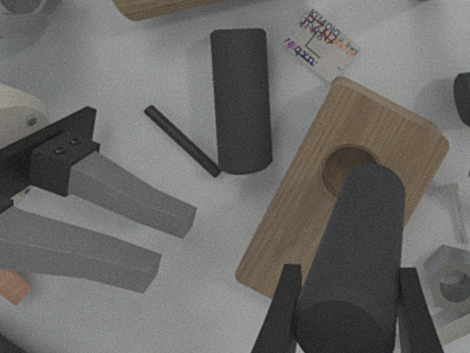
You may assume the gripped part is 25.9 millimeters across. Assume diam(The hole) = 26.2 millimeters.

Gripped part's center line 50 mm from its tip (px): (353,283)

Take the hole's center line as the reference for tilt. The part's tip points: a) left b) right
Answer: b

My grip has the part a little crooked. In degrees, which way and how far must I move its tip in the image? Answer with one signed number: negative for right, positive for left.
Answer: 10°

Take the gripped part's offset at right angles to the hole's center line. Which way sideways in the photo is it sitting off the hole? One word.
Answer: right

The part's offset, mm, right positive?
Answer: 9.7 mm
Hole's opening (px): (350,176)
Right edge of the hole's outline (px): (379,175)
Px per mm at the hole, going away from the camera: 2.1

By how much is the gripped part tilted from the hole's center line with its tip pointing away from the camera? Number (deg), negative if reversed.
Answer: -6
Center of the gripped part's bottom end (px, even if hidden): (374,190)
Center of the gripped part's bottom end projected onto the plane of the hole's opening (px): (372,175)
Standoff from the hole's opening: 15.5 mm
